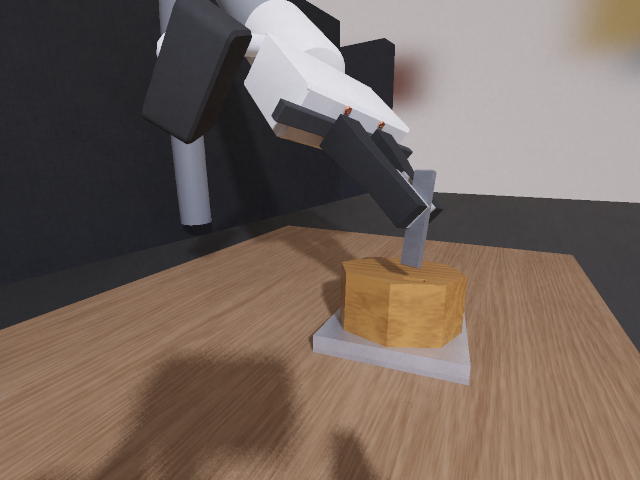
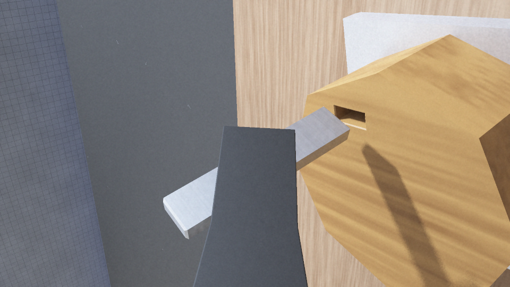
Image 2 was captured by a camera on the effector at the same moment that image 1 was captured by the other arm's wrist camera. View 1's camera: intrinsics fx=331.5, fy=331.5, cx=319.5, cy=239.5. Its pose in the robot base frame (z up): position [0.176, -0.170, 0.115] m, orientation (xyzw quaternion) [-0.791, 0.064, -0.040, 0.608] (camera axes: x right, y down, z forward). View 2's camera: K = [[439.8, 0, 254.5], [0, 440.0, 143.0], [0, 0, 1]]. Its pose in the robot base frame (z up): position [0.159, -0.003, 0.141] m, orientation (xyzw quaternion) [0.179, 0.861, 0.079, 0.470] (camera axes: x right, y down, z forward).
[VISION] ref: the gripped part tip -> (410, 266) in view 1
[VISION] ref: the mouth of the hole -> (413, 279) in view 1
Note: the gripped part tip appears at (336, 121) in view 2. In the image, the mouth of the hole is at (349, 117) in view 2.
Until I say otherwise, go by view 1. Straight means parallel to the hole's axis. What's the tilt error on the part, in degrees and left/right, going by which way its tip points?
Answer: 5° left
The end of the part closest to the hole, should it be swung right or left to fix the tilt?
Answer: It should be swung right.
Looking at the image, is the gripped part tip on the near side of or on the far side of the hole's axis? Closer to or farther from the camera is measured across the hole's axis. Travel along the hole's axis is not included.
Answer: Near side
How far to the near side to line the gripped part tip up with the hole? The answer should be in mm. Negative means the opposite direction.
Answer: -2.1
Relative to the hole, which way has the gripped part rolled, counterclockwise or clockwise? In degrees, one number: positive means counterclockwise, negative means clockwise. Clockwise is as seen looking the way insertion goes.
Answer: -25
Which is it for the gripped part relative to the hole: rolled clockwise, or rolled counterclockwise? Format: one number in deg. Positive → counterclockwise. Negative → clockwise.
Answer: -25
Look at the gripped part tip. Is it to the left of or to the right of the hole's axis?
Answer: Left
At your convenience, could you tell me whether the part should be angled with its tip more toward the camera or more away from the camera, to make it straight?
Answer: Away
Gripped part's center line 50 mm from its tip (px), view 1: (424, 176)
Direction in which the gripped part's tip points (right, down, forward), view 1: [-0.12, 0.99, 0.11]
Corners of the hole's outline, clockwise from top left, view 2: (334, 105), (364, 113), (365, 129), (336, 120)
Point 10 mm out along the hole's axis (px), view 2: (326, 130)
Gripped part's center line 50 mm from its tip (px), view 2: (186, 212)
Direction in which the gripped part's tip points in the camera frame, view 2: [0.79, -0.45, 0.41]
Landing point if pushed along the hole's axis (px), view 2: (354, 111)
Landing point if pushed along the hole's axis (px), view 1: (409, 279)
